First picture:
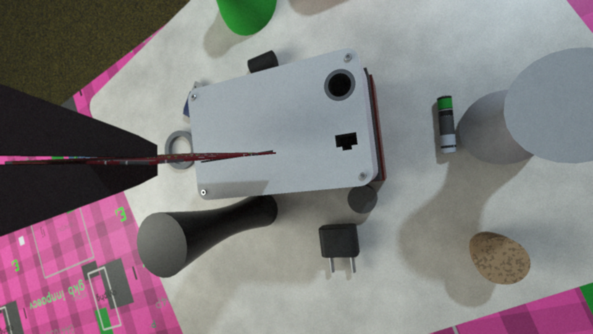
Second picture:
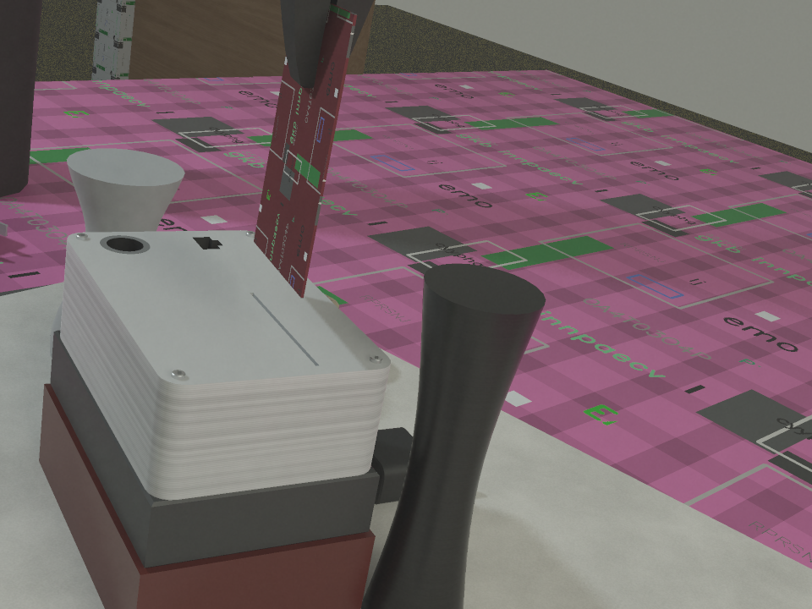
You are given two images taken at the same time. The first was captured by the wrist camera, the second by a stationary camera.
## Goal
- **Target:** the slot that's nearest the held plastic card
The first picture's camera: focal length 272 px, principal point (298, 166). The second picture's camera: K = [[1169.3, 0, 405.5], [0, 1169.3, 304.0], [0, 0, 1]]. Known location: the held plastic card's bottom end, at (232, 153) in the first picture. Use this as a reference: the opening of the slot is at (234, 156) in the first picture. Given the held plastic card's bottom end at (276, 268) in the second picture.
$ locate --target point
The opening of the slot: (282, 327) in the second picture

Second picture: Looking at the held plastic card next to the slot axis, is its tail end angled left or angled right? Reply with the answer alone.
Right
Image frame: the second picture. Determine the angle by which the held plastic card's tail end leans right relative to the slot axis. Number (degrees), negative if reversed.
1.7
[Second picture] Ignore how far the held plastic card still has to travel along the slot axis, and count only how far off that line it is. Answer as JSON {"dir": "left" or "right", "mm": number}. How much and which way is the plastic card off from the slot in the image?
{"dir": "left", "mm": 4.6}
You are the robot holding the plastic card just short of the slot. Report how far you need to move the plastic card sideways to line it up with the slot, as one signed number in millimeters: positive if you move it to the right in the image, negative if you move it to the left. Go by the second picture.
+4.6 mm
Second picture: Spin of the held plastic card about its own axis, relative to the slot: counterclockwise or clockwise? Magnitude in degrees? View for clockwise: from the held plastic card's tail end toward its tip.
7.2 degrees clockwise
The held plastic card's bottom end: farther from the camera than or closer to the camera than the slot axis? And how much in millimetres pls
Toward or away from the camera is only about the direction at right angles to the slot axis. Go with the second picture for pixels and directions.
8.0 mm farther
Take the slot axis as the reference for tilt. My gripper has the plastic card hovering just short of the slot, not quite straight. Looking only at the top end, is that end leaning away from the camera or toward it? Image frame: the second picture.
Away from the camera.
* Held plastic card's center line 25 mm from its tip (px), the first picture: (205, 154)
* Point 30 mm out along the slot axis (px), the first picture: (203, 156)
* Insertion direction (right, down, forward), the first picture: [0.35, -0.02, 0.94]
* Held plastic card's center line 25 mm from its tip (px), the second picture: (290, 194)
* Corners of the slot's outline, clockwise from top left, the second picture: (250, 294), (254, 293), (318, 364), (314, 364)
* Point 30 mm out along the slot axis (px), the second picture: (295, 241)
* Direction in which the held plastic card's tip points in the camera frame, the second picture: [-0.20, 0.93, 0.30]
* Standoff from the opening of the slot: 16.7 mm
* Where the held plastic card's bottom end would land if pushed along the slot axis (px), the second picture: (270, 315)
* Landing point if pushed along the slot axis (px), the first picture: (247, 154)
